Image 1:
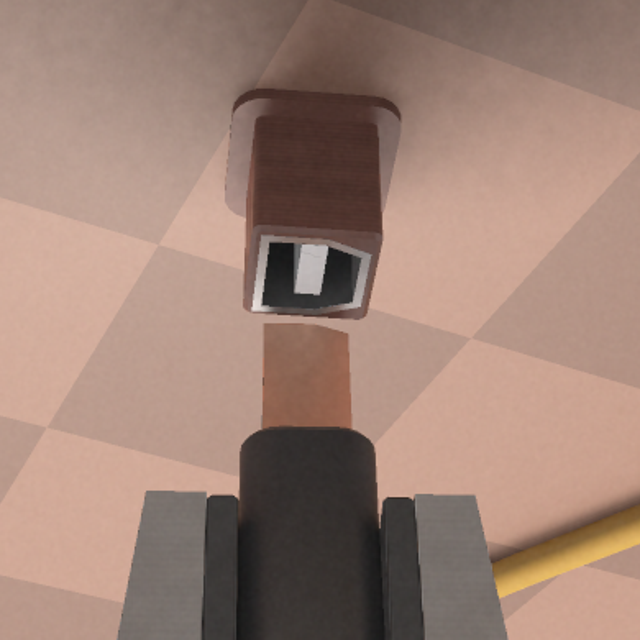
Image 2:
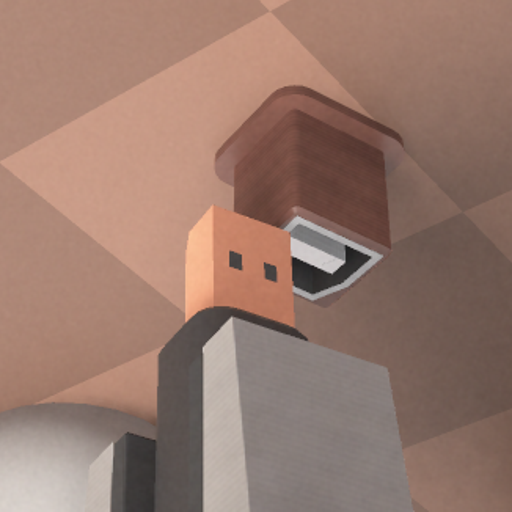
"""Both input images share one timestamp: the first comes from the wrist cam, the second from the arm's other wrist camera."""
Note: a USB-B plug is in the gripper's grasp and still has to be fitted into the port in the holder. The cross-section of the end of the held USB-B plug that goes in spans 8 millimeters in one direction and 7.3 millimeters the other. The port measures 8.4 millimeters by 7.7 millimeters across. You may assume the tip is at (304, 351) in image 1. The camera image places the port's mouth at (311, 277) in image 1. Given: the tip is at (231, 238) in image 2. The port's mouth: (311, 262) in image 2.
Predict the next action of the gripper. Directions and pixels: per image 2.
Roll the USB-B plug 4.1° clockwise, as seen from its back end. Shift the USB-B plug 0.007 m right and 0.005 m farther from the camera. Then push it straight in.
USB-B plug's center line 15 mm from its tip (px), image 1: (307, 495)
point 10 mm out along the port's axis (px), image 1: (311, 373)
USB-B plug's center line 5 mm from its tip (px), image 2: (232, 282)
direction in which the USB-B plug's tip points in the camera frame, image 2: [0.01, -0.73, 0.68]
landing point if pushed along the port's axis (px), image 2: (231, 229)
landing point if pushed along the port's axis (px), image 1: (304, 340)
